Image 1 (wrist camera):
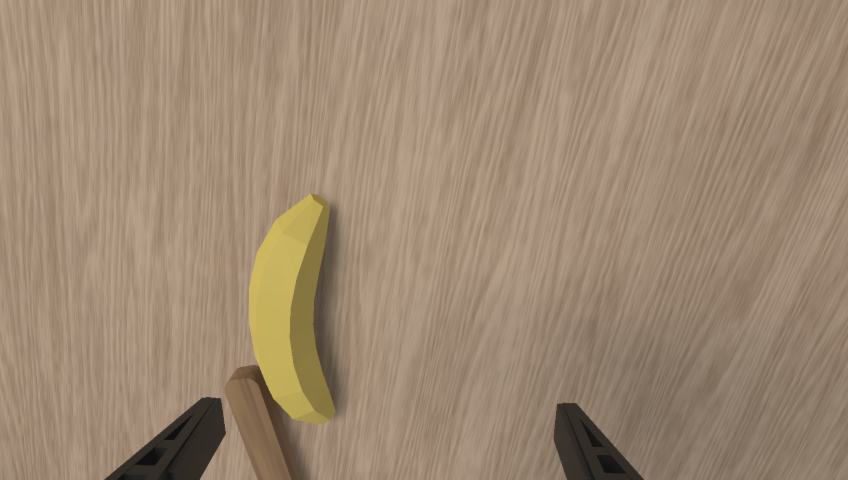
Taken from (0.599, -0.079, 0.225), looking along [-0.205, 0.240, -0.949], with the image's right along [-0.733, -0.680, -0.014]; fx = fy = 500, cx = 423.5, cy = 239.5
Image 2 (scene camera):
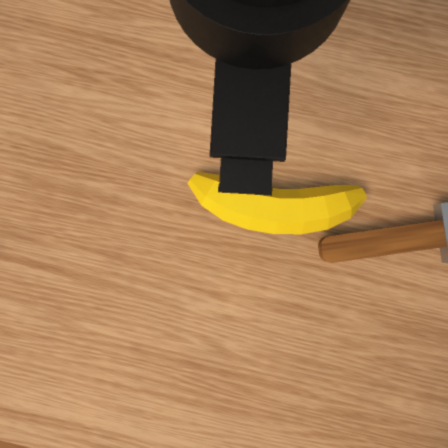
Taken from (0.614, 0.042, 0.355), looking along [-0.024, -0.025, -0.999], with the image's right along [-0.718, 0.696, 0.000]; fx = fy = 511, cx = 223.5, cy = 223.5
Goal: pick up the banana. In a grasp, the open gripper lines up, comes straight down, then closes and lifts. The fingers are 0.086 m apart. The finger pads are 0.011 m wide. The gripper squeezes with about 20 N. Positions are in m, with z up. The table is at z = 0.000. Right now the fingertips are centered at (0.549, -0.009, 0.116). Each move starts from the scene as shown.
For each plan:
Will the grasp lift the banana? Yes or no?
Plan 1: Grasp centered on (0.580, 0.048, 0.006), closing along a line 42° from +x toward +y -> Yes
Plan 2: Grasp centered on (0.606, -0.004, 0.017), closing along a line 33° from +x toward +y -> No
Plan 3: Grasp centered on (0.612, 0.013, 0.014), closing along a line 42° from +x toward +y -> No
